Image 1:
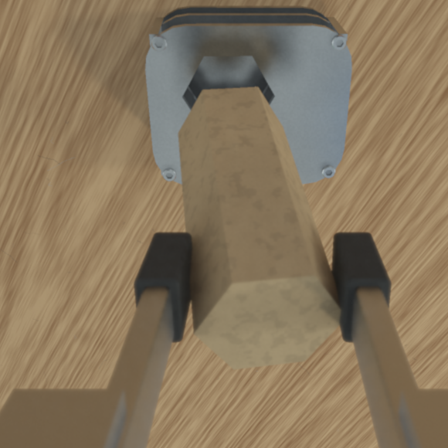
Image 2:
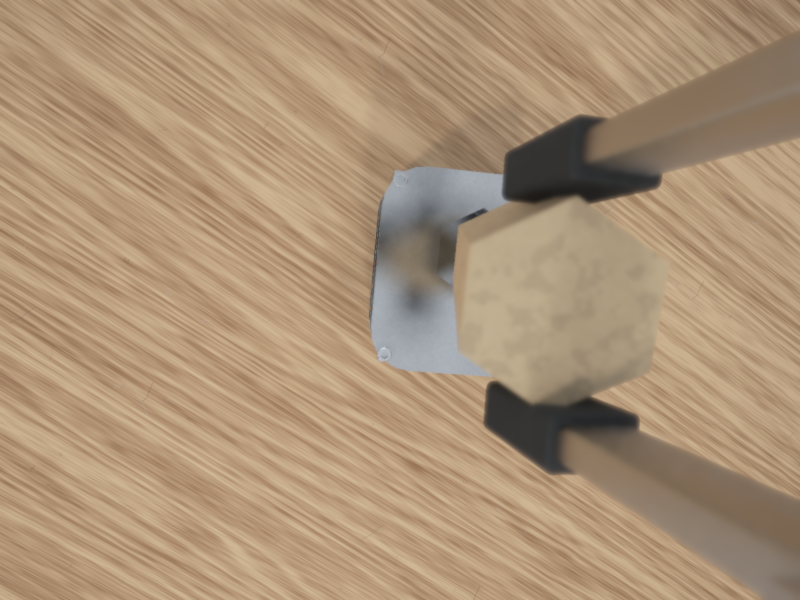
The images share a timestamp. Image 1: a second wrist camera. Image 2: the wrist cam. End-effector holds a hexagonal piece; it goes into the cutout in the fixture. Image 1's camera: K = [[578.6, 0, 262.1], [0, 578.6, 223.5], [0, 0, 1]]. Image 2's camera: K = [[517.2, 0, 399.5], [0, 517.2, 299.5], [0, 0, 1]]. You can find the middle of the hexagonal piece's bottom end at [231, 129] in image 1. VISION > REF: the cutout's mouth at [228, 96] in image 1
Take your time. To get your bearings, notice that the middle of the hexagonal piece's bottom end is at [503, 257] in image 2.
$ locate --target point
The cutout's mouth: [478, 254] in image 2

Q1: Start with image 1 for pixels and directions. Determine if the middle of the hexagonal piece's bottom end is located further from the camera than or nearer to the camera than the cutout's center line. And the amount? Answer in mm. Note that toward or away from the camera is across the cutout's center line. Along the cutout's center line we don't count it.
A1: 0.0 mm
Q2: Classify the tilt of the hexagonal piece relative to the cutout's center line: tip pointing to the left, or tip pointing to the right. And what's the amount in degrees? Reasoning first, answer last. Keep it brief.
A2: Tip at [231, 129]
50 mm back along its center line: [253, 237]
If it were straight, that would be at [235, 210]
The difference has a component of 16.0 px to the right
At about 4.13 px/mm, that's 16.0 / 4.13 = 3.9 mm
Its rear end leans asin(3.9 / 50) = 4° that way, so its tip points to the left
Answer: left, 4 degrees
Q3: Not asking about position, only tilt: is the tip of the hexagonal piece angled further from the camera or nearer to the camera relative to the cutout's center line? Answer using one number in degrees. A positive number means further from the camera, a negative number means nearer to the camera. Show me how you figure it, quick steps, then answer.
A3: Tip at [231, 129]
50 mm back along its center line: [253, 237]
If it were straight, that would be at [235, 210]
The difference has a component of 29.9 px further from the camera
At about 3.51 px/mm, that's 29.9 / 3.51 = 8.5 mm
Its rear end leans asin(8.5 / 50) = 10° that way, so its tip points nearer to the camera
Answer: -10
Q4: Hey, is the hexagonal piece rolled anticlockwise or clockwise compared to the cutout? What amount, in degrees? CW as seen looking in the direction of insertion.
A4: anticlockwise, 1 degree
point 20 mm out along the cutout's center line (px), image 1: [230, 117]
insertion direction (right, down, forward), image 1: [-0.07, -0.52, 0.85]
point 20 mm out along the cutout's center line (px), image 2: [494, 256]
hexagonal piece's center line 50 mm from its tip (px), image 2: [530, 282]
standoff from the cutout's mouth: 30.8 mm
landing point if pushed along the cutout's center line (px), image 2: [479, 255]
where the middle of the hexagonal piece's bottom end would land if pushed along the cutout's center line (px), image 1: [229, 96]
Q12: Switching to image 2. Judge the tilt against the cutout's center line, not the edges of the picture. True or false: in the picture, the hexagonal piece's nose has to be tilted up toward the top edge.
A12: False
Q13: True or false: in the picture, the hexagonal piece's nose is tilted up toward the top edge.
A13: True
